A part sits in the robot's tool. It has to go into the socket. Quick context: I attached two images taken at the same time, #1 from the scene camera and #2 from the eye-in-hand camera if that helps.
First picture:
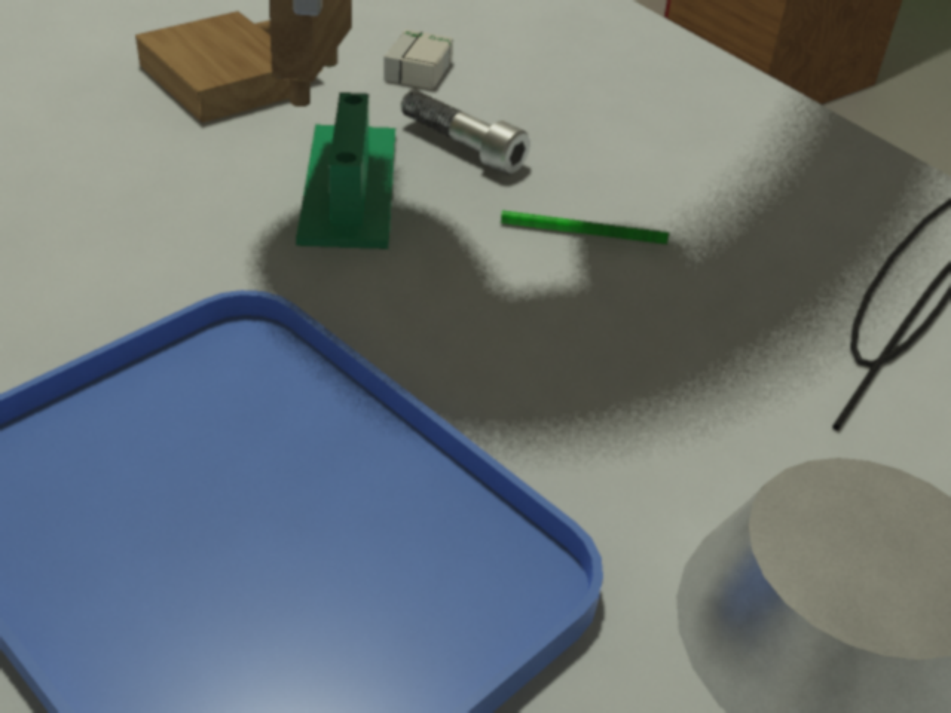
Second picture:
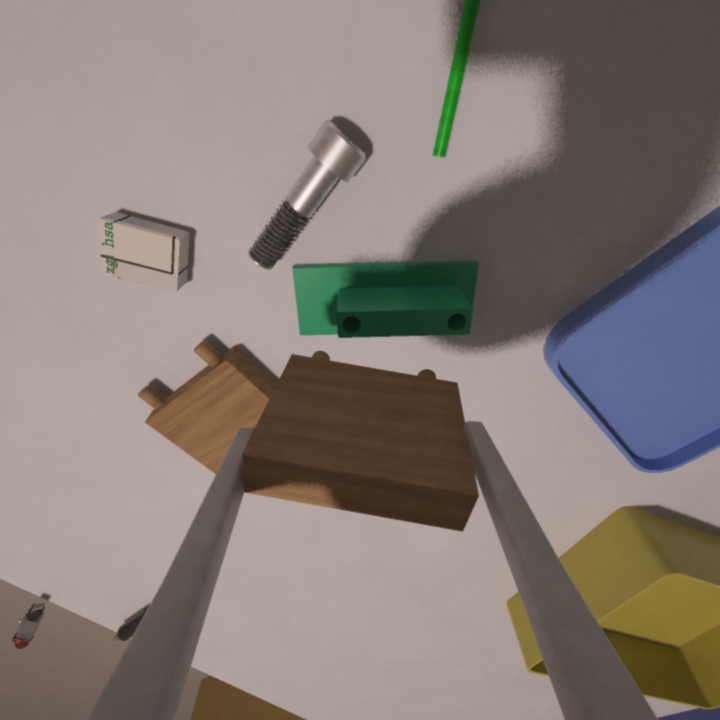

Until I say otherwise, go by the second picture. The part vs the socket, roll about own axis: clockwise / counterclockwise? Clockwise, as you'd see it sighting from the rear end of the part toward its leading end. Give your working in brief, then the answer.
Across its leading end, its midline runs from (312, 356) to (435, 377)
Matched to the socket, that would run from (312, 364) to (436, 369)
So it's rolled about 9° clockwise
Answer: Clockwise
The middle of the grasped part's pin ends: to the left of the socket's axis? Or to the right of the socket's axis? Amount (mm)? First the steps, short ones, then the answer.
Leading end at (373, 366), socket at (404, 323)
Gap along the axis ≈ 10.3 mm
Pushed straight in, it lands at (372, 353)
Its miss has a component of 36.1 px left
Scale that way ≈ 2.49 px/mm
Offset = 36.1 / 2.49 = 14.5 mm
Answer: 14.5 mm left
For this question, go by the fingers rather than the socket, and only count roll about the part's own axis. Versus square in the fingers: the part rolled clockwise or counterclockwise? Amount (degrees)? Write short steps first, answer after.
Across its leading end, its midline runs from (312, 356) to (435, 377)
Square in the fingers, that would run from (312, 364) to (436, 369)
So it's rolled about 9° clockwise
Answer: 9 degrees clockwise
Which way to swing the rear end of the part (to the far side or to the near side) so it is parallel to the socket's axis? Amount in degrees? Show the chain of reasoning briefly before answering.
Leading end at (373, 366)
50 mm back along its center line: (360, 461)
If it were straight, that would be at (382, 461)
The difference has a component of 2.8 px to the near side
At about 2.59 px/mm, that's 2.8 / 2.59 = 1.1 mm
Its rear end leans asin(1.1 / 50) = 1° that way, so its leading end points to the far side
Answer: 1 degree to the far side
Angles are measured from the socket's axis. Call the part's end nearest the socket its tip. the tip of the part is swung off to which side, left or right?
right
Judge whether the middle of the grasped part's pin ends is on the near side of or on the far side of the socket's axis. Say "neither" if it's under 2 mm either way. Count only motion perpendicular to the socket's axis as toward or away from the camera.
Far side
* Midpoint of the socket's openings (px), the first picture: (349, 127)
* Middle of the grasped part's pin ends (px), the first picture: (315, 83)
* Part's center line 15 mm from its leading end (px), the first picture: (314, 42)
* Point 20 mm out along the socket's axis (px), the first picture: (349, 76)
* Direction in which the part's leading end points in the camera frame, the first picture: [-0.06, 0.83, 0.56]
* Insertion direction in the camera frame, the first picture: [-0.06, 0.75, 0.66]
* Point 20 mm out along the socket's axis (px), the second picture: (410, 348)
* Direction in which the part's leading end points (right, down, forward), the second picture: [0.10, -0.52, 0.85]
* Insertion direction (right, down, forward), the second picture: [-0.02, -0.52, 0.86]
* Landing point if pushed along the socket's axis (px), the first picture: (316, 108)
